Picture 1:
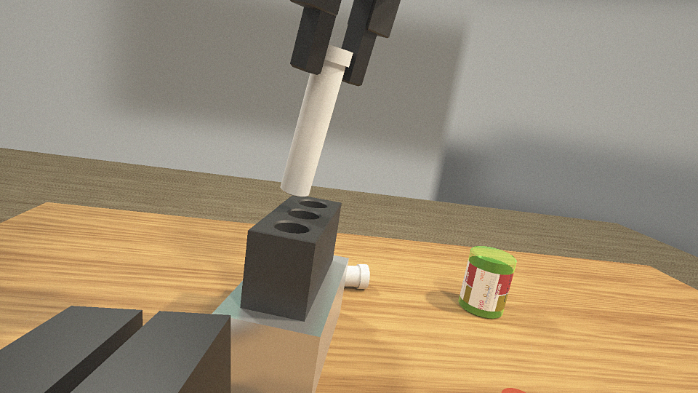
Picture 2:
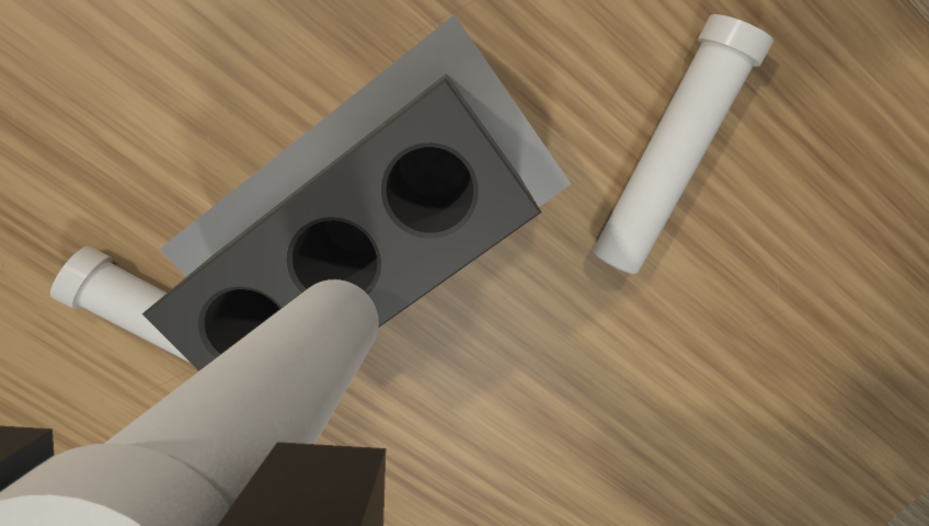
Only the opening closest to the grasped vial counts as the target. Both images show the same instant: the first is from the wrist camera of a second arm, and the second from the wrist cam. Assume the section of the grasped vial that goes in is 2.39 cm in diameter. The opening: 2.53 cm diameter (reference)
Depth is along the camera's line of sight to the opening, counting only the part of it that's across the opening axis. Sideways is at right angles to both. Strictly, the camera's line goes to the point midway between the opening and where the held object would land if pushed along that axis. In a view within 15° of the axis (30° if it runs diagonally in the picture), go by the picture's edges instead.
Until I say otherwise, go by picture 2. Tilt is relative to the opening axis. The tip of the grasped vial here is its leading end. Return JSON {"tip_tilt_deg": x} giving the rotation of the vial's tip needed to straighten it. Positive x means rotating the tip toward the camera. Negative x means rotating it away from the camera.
{"tip_tilt_deg": 6}
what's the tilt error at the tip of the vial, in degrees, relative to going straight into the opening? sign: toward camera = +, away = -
-6°
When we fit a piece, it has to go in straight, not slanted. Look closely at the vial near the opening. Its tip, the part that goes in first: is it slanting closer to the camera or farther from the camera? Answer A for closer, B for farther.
B
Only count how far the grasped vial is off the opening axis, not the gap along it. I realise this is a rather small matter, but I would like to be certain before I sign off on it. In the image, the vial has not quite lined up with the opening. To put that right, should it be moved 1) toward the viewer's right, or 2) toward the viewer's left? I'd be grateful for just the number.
2
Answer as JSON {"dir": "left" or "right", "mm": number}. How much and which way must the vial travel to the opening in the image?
{"dir": "left", "mm": 8}
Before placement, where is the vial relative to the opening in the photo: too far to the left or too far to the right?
It's too far to the right.
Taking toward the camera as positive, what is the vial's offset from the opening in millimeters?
-9 mm
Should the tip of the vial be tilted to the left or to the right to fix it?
The tip should be tilted to the left.
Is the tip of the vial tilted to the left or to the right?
The tip is tilted to the right.
